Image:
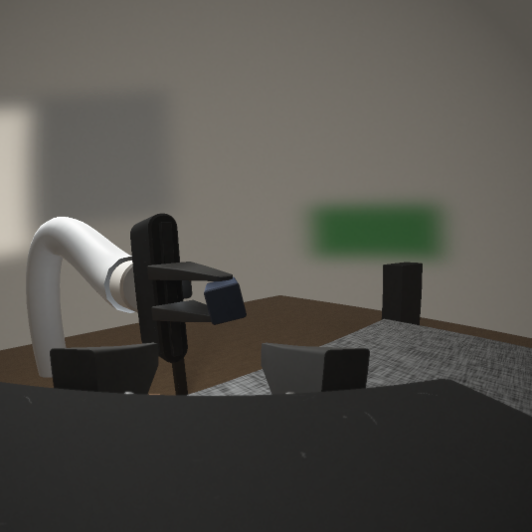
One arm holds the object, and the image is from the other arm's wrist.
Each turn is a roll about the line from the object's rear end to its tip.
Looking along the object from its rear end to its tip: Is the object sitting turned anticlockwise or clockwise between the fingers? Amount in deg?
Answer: 11 deg clockwise

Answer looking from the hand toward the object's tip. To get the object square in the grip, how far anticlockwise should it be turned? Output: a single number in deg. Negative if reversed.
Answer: +11

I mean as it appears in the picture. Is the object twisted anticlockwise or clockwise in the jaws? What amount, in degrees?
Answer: 11 deg anticlockwise

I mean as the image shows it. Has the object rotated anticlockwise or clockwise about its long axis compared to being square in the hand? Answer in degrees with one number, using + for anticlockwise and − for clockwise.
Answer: +11
